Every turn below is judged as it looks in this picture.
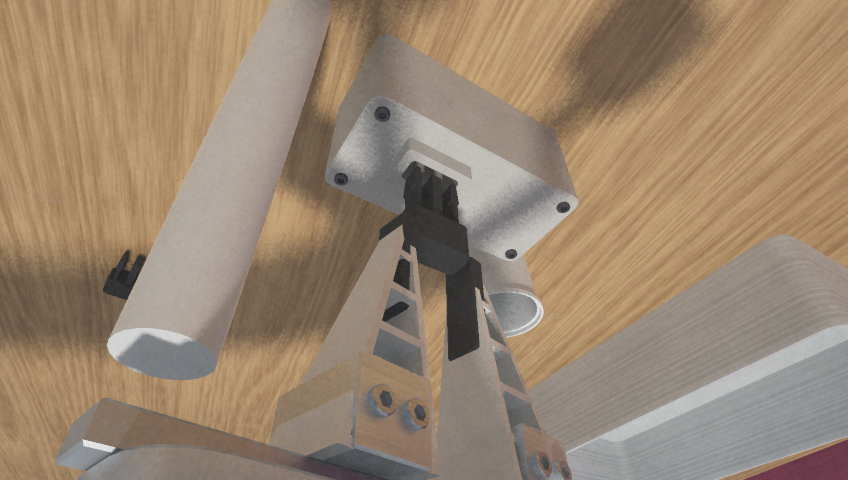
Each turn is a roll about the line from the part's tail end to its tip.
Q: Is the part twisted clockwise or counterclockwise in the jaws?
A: Counterclockwise
